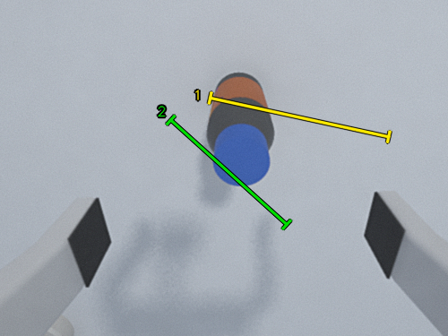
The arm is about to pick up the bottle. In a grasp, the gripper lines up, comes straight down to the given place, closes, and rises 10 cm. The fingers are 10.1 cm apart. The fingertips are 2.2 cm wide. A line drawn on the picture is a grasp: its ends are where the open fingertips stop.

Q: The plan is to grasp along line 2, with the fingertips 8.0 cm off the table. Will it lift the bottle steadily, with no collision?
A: No.
